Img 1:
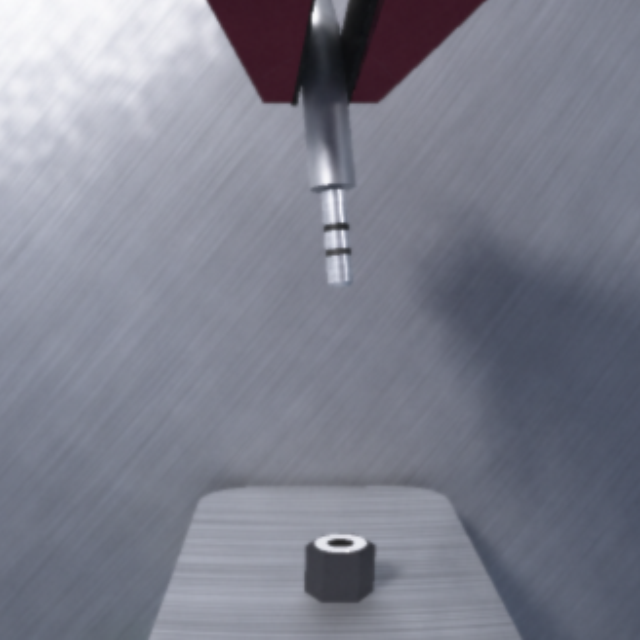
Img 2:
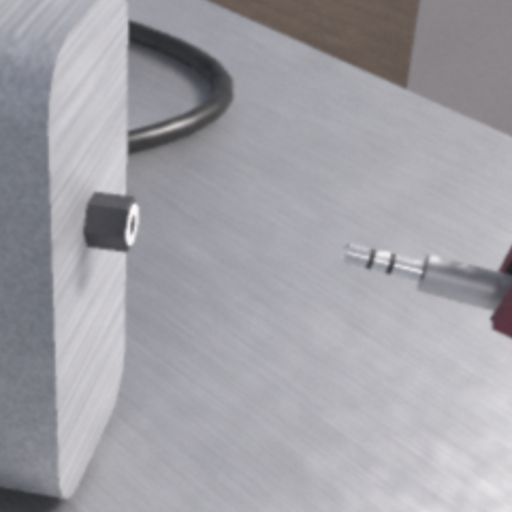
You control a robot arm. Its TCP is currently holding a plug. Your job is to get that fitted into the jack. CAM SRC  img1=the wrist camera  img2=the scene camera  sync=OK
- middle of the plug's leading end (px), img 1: [341, 286]
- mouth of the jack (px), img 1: [340, 543]
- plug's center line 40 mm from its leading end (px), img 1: [317, 17]
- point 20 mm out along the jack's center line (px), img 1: [343, 410]
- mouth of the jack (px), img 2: [132, 224]
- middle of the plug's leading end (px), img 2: [343, 252]
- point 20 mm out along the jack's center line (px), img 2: [242, 239]
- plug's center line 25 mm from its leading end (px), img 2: [486, 289]
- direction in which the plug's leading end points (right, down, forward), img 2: [-0.96, -0.26, 0.06]
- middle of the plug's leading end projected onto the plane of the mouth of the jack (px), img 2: [132, 224]
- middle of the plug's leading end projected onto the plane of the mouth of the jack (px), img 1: [337, 542]

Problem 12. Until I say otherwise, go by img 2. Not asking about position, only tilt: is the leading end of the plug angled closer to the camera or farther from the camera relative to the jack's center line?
closer

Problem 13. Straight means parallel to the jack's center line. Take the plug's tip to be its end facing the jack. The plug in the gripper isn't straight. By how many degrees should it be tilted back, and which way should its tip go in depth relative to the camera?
9°, tip away from the camera

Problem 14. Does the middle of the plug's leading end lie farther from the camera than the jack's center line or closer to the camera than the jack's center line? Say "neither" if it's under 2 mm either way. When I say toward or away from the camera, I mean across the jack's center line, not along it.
neither
